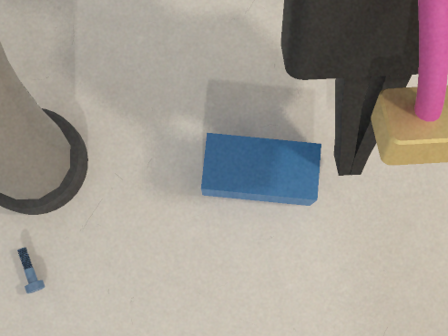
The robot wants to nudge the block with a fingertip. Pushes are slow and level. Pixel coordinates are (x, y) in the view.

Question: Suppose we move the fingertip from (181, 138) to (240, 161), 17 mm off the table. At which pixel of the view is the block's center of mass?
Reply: (259, 170)

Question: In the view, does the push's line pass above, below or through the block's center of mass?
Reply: Through it

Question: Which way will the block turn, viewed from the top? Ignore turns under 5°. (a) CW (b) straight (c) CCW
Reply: b
